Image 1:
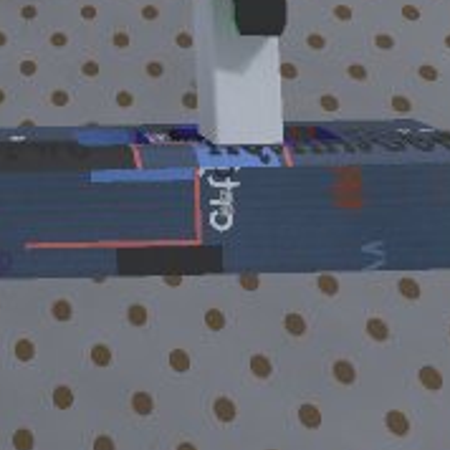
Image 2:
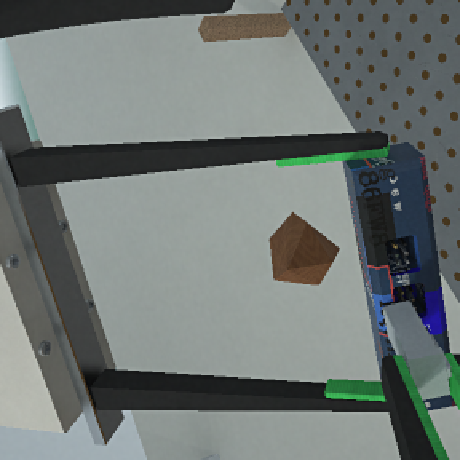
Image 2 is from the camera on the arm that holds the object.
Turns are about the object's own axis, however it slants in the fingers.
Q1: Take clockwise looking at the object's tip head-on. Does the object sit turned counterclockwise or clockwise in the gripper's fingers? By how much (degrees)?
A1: 12 degrees clockwise

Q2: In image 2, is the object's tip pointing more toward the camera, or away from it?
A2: away
